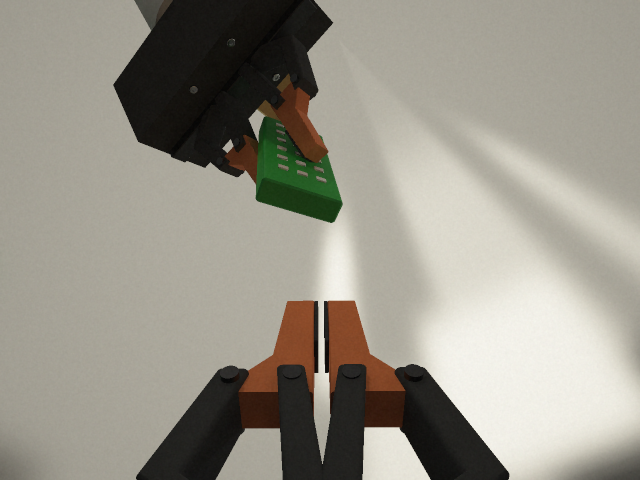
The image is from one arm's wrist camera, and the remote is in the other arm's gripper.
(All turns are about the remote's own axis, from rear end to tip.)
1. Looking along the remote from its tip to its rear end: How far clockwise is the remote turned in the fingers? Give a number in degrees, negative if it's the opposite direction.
-23
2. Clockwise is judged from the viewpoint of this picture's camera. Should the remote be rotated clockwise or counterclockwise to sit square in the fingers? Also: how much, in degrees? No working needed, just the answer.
23° clockwise
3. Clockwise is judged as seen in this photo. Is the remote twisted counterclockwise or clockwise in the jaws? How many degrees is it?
23° counterclockwise
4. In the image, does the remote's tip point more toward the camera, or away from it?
toward
